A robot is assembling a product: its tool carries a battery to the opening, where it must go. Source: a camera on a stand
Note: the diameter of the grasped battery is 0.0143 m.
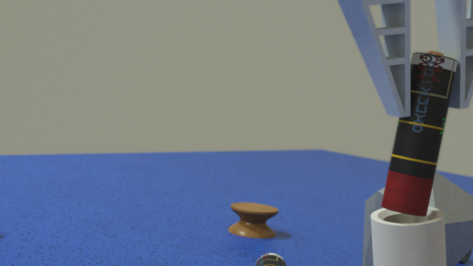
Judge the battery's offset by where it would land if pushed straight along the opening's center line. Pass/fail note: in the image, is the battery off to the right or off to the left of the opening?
Off to the left
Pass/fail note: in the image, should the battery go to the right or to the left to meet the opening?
To the right
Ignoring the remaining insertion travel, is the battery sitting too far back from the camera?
No.
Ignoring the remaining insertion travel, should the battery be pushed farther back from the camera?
Yes.
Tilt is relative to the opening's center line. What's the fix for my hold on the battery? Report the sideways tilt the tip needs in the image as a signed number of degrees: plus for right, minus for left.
14°
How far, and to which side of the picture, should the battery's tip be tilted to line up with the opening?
14° to the right
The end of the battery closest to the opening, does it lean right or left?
It leans left.
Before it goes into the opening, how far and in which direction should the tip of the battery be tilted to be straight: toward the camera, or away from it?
11° away from the camera
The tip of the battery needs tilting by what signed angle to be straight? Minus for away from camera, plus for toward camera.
-11°
